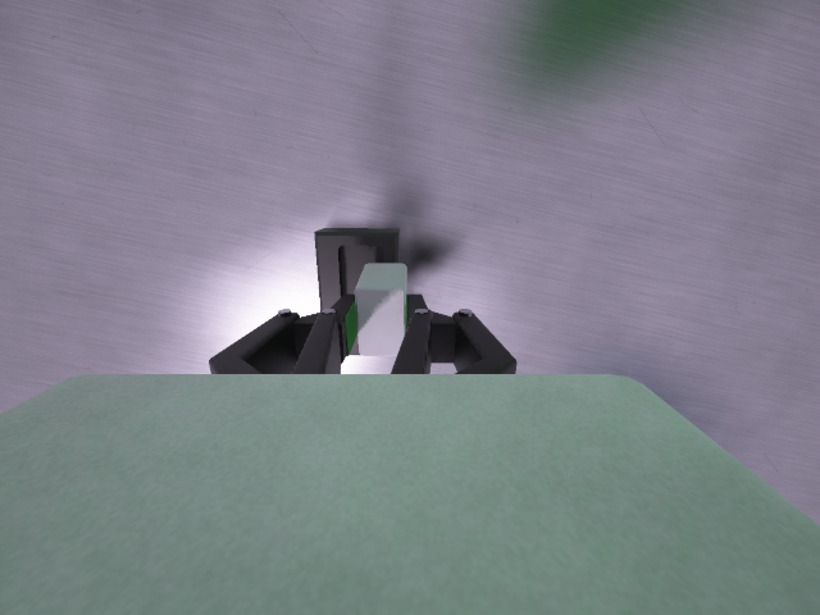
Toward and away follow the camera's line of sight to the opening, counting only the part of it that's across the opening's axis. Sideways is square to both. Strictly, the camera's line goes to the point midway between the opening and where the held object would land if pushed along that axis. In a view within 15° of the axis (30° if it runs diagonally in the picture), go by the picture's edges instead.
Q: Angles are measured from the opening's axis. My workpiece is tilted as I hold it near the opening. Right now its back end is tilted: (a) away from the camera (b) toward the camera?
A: a
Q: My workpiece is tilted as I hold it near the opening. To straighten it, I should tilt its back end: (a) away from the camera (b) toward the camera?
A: b
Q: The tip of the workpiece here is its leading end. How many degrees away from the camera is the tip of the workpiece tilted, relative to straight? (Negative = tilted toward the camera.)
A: -6°
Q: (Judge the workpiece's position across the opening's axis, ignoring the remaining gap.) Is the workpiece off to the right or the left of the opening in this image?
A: The right
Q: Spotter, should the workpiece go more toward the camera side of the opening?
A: Yes
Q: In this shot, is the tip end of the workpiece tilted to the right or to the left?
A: It's tilted to the left.
